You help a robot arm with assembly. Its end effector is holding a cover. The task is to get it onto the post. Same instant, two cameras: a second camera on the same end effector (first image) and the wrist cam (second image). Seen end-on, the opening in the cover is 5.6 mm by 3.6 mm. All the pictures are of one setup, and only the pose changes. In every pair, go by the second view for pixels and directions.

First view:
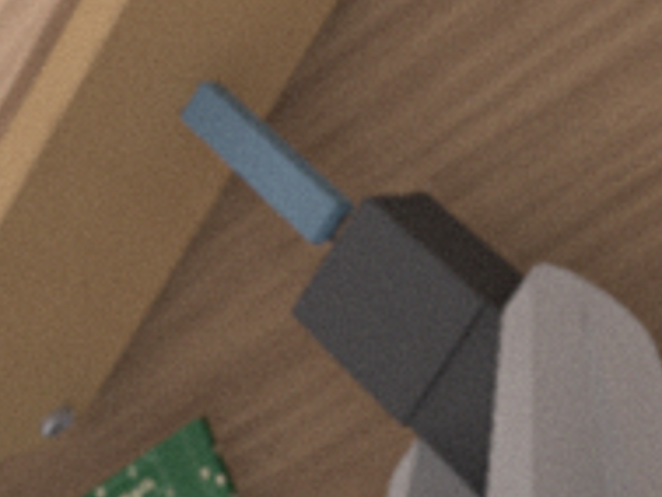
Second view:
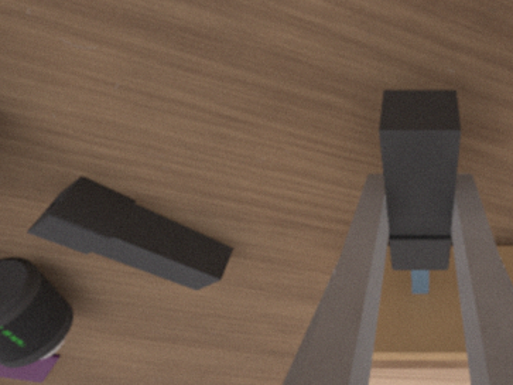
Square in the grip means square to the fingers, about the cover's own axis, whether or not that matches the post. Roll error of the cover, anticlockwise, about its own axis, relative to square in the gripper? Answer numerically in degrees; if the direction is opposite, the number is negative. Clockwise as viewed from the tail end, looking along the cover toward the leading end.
0

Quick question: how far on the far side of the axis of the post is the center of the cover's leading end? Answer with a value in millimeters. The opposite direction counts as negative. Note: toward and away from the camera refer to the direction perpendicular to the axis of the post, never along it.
0.0
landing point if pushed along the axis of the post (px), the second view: [420, 252]
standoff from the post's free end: 3.8 mm

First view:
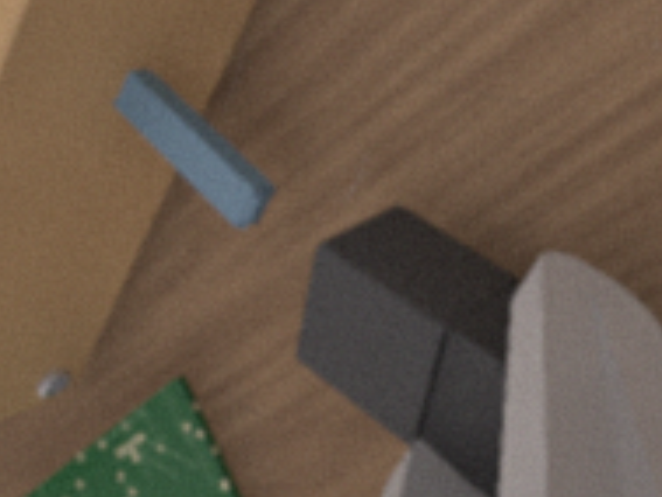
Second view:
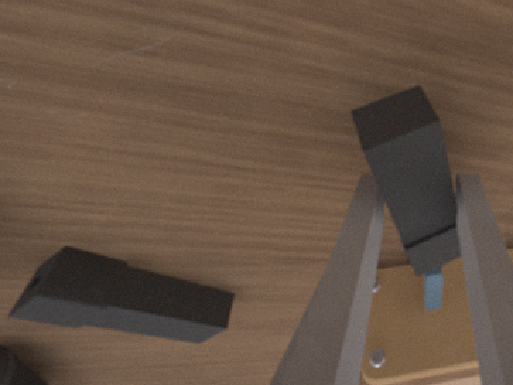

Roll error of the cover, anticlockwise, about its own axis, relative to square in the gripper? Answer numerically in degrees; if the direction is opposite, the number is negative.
20

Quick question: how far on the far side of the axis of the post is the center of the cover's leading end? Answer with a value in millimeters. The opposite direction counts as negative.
2.4
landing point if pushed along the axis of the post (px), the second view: [433, 263]
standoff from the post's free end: 12.1 mm

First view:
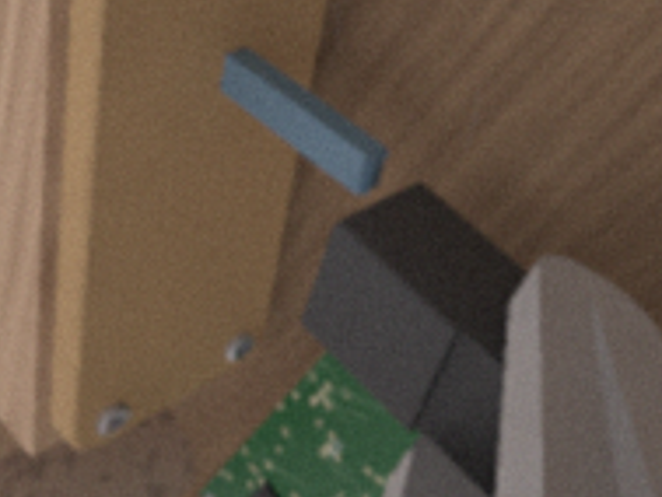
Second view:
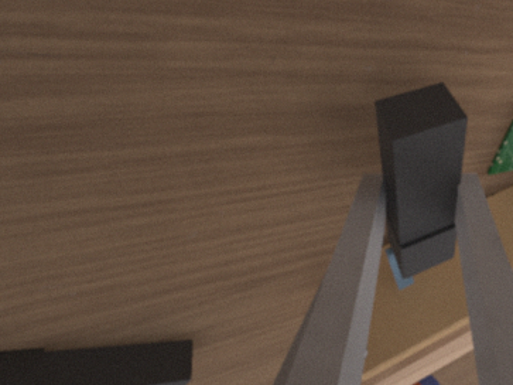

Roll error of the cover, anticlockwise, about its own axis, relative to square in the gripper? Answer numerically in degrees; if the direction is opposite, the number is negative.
23

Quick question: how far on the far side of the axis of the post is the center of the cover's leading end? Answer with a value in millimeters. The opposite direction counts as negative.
-2.6
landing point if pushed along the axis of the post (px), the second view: [421, 250]
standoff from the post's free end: 2.9 mm

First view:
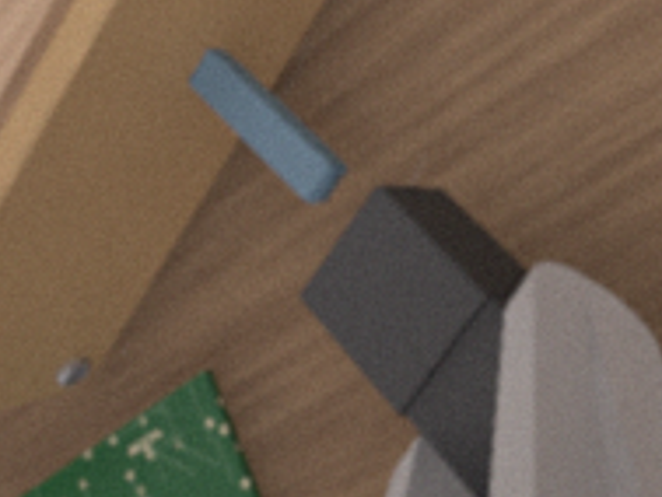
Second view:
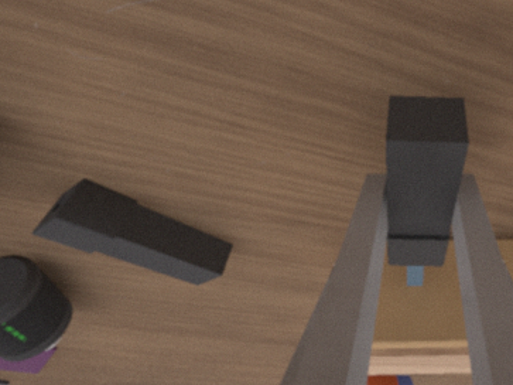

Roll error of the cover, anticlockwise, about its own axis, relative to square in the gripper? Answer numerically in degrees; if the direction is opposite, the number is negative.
0

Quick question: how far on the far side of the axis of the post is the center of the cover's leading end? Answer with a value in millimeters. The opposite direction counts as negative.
-1.8
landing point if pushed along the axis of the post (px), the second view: [415, 255]
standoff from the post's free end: 8.7 mm
